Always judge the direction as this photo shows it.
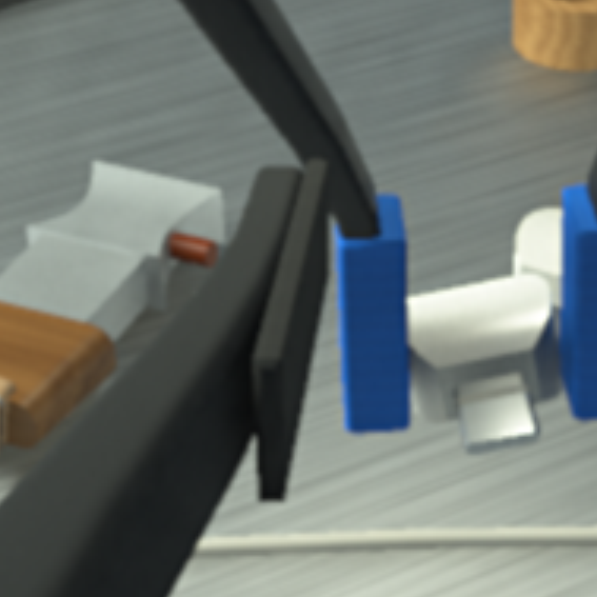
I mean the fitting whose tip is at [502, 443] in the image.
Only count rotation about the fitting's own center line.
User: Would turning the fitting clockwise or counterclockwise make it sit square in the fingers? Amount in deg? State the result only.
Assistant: 10 degrees clockwise
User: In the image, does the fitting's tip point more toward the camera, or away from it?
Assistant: Toward
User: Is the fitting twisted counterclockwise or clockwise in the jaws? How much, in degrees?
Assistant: 10 degrees counterclockwise
